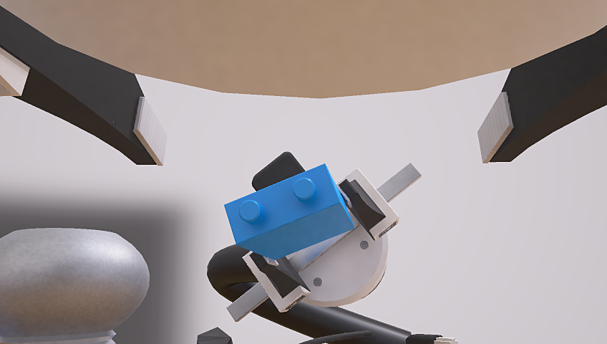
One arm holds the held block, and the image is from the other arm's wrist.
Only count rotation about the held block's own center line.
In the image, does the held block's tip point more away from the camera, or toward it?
toward
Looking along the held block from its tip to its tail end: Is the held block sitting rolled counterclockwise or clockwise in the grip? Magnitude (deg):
17° clockwise
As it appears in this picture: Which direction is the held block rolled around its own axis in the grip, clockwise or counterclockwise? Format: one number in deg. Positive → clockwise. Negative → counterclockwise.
17
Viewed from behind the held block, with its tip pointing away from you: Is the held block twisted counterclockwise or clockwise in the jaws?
counterclockwise
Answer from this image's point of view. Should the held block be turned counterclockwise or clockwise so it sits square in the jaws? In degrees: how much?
17° counterclockwise
